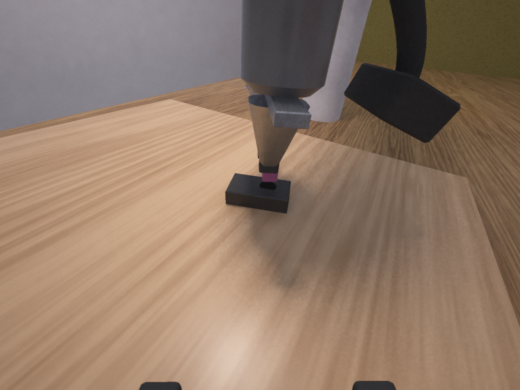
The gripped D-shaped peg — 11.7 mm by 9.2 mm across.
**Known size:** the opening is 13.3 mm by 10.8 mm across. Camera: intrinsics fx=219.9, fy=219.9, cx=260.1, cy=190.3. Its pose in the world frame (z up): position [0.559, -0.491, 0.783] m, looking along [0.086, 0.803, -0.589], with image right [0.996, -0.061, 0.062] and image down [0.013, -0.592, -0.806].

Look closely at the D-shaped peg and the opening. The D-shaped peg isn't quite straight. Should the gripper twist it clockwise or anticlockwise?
clockwise
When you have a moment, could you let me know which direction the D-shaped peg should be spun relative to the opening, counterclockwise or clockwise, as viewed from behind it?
Clockwise
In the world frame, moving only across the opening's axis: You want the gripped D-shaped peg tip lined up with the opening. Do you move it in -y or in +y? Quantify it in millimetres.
0.4 mm -y
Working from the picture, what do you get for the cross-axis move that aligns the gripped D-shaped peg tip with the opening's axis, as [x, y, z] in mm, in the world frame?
[-0.9, -0.4, 0.0]
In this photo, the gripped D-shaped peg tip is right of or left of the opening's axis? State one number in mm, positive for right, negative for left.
0.8
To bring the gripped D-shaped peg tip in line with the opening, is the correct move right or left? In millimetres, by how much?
0.8 mm left
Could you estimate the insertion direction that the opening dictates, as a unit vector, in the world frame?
[0.00, 0.00, -1.00]
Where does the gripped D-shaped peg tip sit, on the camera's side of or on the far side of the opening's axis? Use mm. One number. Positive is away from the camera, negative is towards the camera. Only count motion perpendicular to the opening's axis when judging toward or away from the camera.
0.5
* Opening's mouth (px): (267, 185)
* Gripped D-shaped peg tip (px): (269, 179)
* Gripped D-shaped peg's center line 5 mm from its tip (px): (270, 173)
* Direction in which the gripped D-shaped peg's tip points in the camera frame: [-0.03, 0.79, 0.61]
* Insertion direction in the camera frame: [-0.06, 0.81, 0.59]
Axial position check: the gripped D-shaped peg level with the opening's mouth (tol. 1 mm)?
No
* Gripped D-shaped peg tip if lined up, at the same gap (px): (268, 179)
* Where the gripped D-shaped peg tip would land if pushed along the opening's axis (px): (269, 185)
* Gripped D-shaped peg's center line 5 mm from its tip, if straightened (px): (270, 173)
